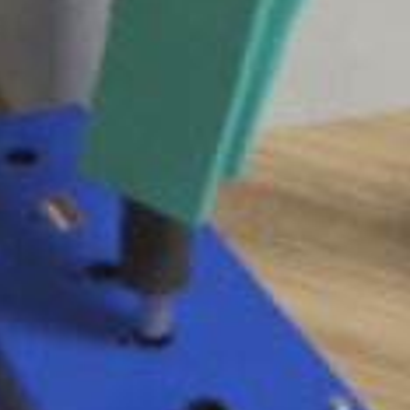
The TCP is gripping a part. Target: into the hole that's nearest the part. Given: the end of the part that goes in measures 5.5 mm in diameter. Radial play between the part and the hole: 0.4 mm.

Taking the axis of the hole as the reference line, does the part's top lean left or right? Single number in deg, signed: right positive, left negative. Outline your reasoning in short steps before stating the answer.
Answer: Tip at (152, 331)
20 mm back along its center line: (156, 231)
If it were straight, that would be at (156, 233)
The difference has a component of 0.4 px left
At about 5.91 px/mm, that's 0.4 / 5.91 = 0.1 mm
Its top leans asin(0.1 / 20) = 0° that way
=> 0
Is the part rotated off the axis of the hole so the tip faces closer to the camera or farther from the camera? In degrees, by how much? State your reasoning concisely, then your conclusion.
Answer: If it were straight, the part would be seen about 56° from end-on
It's seen about 58° from end-on
Its top leans 58 - 56 = 2° farther from the camera, so its tip points closer to the camera
=> Closer, 2 degrees
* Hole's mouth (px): (152, 337)
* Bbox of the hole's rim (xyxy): [134, 327, 170, 347]
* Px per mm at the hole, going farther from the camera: 3.2
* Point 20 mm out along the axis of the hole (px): (156, 239)
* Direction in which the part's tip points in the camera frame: [-0.01, 0.90, 0.43]
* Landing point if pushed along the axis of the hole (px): (152, 344)
